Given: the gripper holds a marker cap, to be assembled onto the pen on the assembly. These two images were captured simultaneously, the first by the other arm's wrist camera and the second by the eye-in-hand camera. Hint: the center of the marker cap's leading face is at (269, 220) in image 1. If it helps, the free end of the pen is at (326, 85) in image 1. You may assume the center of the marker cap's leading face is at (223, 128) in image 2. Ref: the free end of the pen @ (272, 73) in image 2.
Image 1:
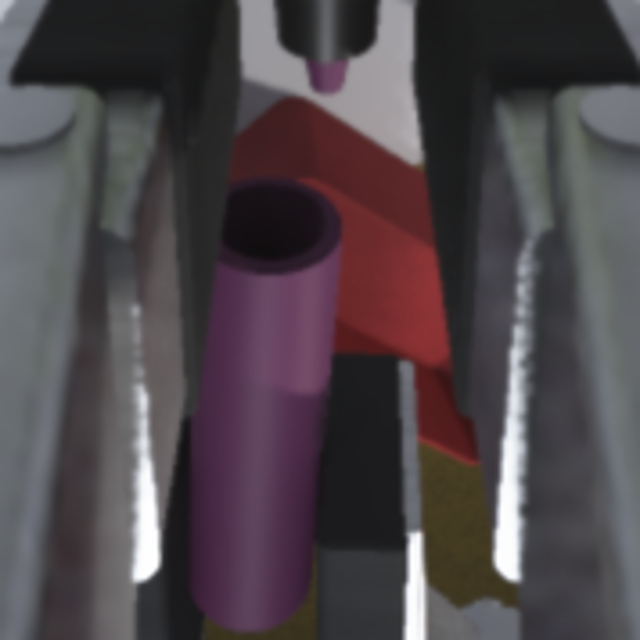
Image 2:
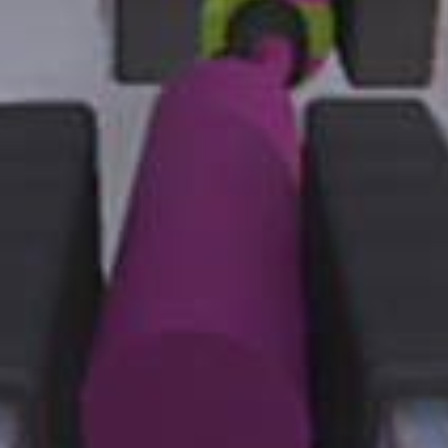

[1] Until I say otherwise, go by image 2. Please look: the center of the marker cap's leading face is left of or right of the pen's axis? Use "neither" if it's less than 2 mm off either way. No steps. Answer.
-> left

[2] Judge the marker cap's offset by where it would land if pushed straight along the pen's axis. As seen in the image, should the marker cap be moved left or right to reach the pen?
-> Right
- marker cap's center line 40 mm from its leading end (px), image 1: (252, 521)
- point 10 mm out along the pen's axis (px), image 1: (326, 179)
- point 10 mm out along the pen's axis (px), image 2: (278, 108)
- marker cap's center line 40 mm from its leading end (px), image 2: (198, 363)
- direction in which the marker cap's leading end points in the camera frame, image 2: [0.08, -0.41, 0.91]
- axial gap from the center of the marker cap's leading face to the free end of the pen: 15 mm
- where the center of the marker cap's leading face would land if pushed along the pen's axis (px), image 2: (220, 74)
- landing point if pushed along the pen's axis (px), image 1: (266, 84)

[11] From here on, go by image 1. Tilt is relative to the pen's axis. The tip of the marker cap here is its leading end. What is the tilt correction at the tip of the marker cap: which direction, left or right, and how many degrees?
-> Left, 3°

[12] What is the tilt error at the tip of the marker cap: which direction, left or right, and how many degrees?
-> Right, 3°

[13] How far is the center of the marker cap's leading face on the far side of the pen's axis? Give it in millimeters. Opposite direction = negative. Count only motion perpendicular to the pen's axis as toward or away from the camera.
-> 0
